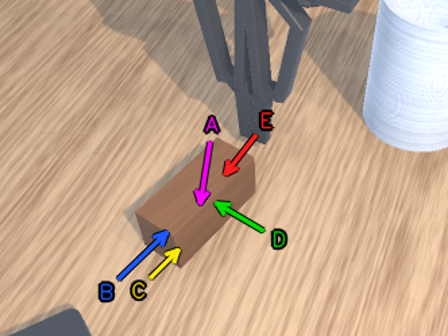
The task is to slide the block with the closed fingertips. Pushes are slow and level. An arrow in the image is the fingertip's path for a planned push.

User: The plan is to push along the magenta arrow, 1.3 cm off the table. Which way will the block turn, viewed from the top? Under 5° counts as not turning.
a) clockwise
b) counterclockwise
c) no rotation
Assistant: a
